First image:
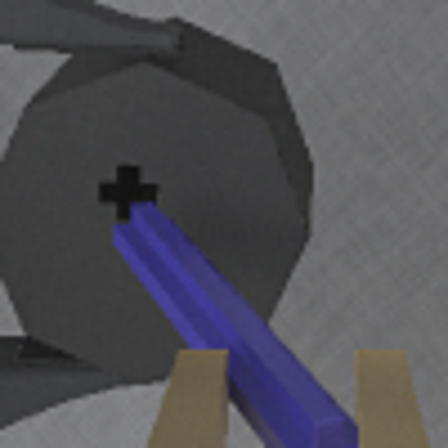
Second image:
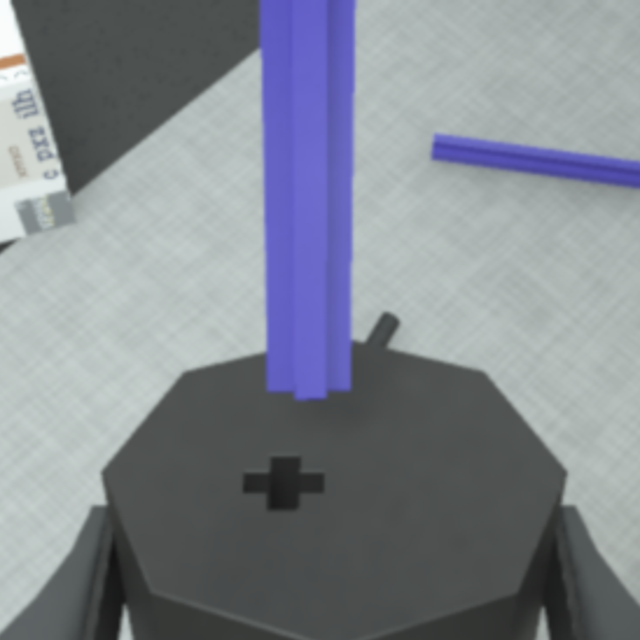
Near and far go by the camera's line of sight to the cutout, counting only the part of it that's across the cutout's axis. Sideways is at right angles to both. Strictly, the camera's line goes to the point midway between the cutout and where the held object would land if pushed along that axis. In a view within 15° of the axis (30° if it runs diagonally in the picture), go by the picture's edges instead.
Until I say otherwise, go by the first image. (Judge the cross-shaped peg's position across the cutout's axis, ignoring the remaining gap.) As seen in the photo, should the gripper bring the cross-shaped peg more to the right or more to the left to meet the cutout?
It should bring it more to the left.
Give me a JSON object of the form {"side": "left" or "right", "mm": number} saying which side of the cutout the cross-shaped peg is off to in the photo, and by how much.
{"side": "right", "mm": 3.9}
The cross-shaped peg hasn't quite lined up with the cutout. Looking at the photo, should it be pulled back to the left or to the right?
It should be pulled back to the left.
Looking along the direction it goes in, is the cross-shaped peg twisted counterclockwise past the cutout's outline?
Yes.
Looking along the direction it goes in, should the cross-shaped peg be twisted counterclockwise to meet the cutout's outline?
No.
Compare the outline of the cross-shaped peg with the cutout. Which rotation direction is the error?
Counterclockwise
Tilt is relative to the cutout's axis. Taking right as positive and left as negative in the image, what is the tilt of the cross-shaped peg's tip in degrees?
-18.7°
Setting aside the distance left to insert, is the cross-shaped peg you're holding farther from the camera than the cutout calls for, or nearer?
Farther
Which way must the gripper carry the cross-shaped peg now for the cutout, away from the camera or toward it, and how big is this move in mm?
Toward the camera, 1.3 mm.
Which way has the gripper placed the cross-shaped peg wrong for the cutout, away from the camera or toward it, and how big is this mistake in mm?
Away from the camera, 1.3 mm.
